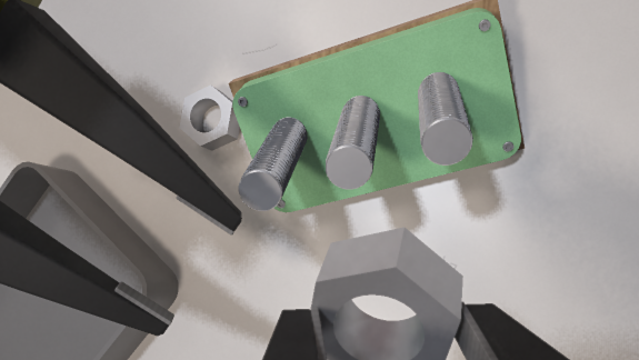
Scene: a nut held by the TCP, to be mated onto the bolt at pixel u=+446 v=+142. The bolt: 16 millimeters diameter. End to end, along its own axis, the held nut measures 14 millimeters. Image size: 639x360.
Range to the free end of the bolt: 19.9 cm
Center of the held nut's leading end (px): (387, 288)
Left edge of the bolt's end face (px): (422, 144)
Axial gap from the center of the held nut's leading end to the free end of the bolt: 83 mm
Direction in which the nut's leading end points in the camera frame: [0.28, -0.53, 0.80]
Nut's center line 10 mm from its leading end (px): (380, 319)
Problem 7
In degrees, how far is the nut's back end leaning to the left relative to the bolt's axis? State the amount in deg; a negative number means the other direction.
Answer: 6
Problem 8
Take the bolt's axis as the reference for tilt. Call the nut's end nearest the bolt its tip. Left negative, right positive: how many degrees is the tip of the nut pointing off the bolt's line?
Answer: 6°
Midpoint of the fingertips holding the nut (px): (385, 319)
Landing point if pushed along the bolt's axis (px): (395, 147)
